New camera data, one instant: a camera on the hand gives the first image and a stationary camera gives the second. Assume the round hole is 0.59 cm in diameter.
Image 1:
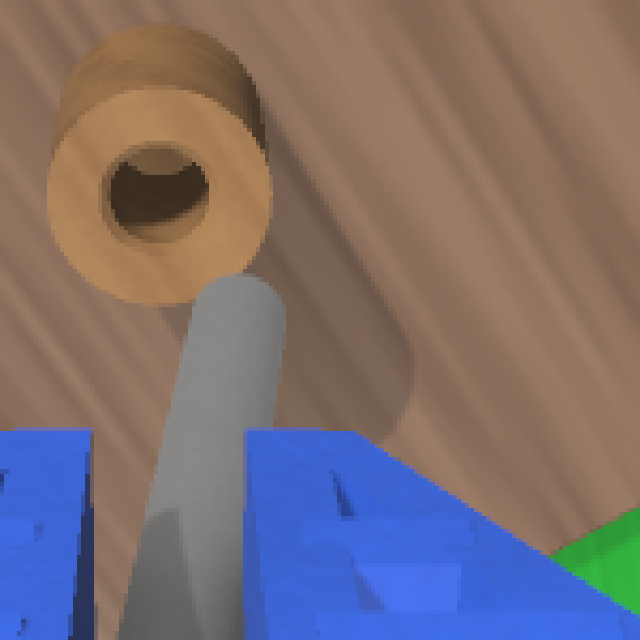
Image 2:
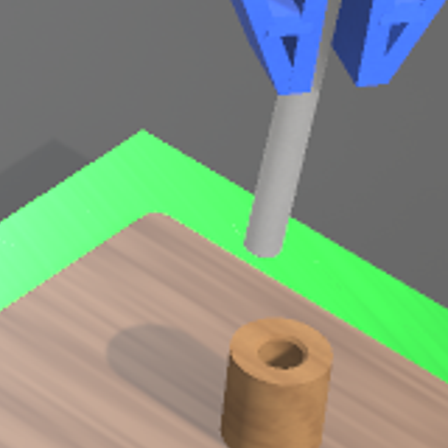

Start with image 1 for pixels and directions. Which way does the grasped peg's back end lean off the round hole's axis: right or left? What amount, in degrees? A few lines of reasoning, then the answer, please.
Tip at [239, 315]
30 mm back along its center line: [190, 588]
If it were straight, that would be at [260, 589]
The difference has a component of 69.7 px left
At about 25.08 px/mm, that's 69.7 / 25.08 = 2.8 mm
Its back end leans asin(2.8 / 30) = 5° that way, so its tip points right
Answer: left, 5°
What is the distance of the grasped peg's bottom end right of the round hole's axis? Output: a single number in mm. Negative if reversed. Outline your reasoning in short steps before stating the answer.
Tip at [239, 315], round hole at [159, 199]
Gap along the axis ≈ 18.0 mm
Pushed straight in, it lands at [230, 203]
Its miss has a component of 71.4 px right
Scale that way ≈ 17.01 px/mm
Offset = 71.4 / 17.01 = 4.2 mm
Answer: 4.2
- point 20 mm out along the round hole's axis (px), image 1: [157, 324]
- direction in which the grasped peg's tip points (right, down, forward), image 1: [0.09, -0.48, 0.87]
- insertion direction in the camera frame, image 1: [0.00, -0.49, 0.87]
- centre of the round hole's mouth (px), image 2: [281, 351]
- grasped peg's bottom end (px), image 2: [261, 248]
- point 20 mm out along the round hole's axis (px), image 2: [295, 234]
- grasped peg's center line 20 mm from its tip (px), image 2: [290, 126]
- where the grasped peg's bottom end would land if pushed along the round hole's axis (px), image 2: [249, 353]
